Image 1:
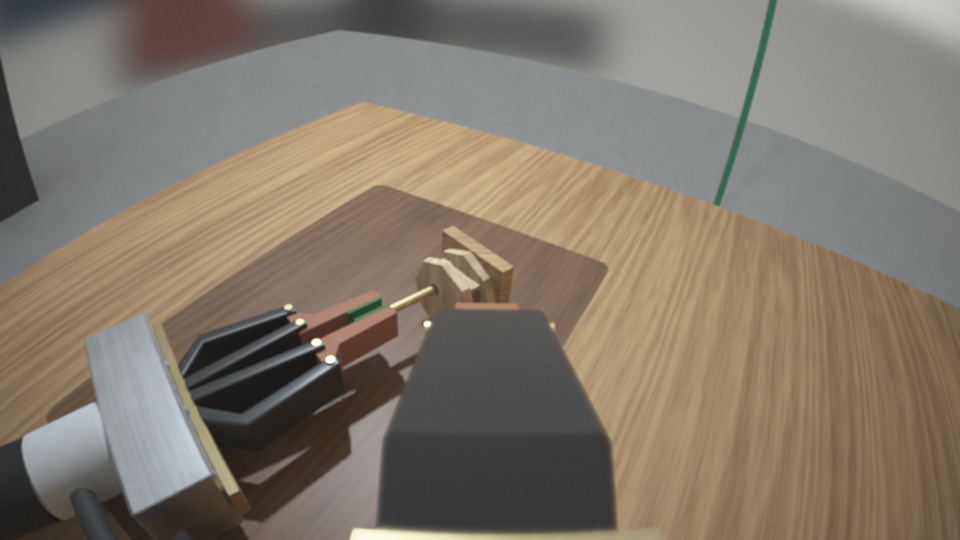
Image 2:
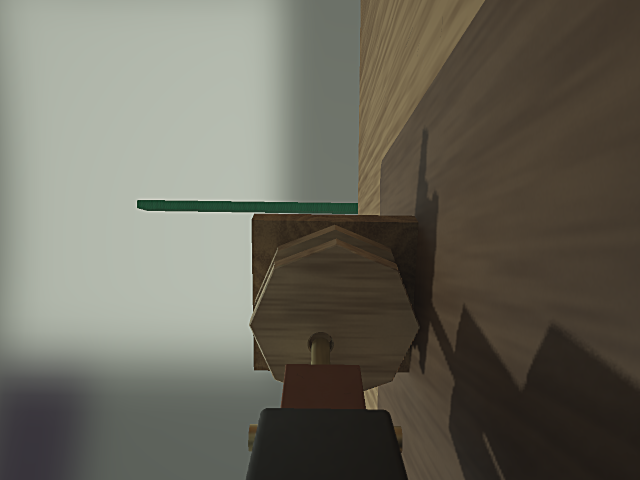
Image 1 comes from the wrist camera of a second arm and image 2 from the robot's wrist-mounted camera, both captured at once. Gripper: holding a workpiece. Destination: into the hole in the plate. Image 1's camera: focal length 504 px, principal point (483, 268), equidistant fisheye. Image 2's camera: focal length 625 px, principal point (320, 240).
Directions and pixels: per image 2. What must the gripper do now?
It's lined up and straight, so slide it straight in.
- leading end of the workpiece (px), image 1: (433, 289)
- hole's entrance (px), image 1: (434, 289)
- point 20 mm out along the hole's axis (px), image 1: (408, 302)
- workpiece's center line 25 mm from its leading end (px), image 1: (401, 305)
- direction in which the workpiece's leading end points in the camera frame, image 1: [0.73, -0.35, 0.58]
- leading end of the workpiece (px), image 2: (320, 345)
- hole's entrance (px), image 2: (320, 344)
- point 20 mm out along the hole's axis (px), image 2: (320, 375)
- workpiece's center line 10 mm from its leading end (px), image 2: (320, 360)
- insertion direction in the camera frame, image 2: [0.00, -0.28, 0.96]
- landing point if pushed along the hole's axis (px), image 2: (320, 345)
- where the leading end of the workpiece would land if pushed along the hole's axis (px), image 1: (434, 289)
